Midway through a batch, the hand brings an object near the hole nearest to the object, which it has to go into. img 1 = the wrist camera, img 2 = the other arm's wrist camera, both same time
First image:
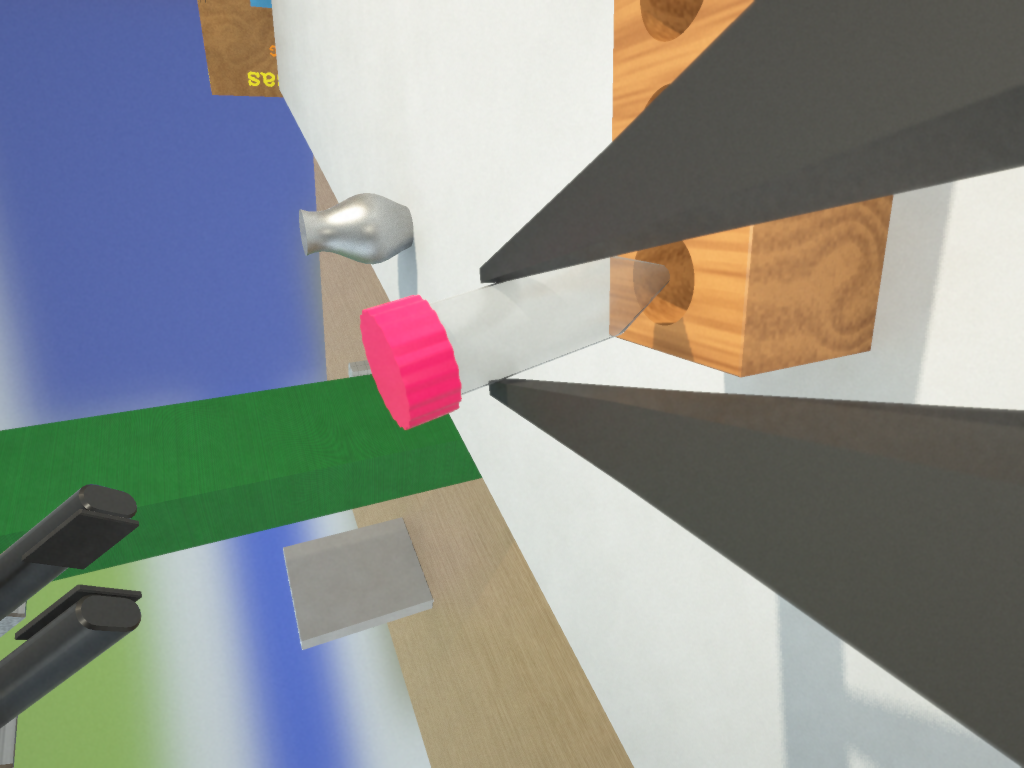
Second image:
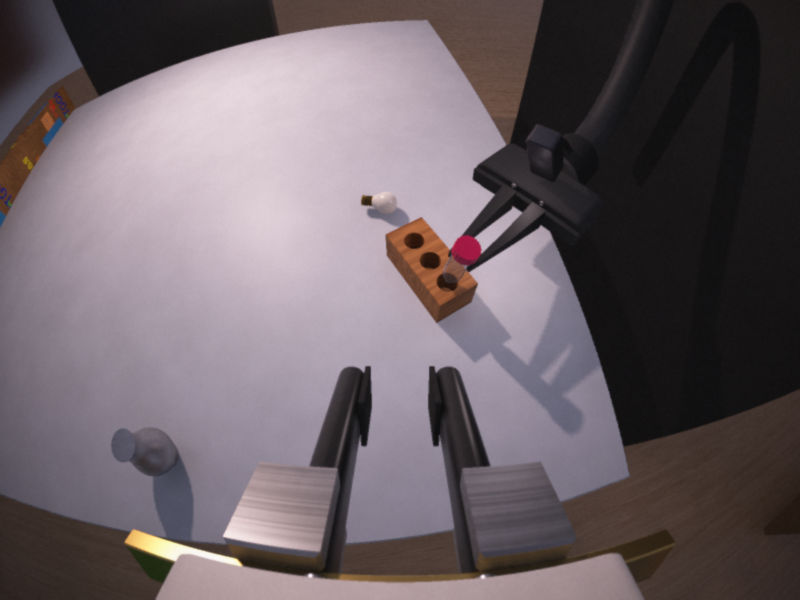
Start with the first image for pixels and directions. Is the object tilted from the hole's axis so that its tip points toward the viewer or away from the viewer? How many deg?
Away, 1°
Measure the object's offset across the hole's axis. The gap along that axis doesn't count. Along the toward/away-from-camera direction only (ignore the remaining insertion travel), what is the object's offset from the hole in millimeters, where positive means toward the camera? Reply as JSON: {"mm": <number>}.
{"mm": 1.2}
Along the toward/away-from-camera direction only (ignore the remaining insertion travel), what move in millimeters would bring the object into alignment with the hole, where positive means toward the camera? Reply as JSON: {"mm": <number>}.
{"mm": -1.2}
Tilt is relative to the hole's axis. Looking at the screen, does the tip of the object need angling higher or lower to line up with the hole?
Lower
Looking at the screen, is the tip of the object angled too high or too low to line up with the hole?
Too high
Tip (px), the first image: (662, 274)
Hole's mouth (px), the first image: (661, 278)
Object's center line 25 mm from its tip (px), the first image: (572, 306)
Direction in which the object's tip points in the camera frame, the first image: [0.86, -0.33, 0.39]
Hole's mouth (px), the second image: (447, 282)
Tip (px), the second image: (447, 280)
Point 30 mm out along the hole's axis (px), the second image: (451, 265)
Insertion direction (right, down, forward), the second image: [0.00, 0.46, 0.89]
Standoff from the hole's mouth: 0.6 mm
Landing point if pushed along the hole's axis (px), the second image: (447, 280)
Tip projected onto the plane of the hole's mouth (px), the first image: (664, 274)
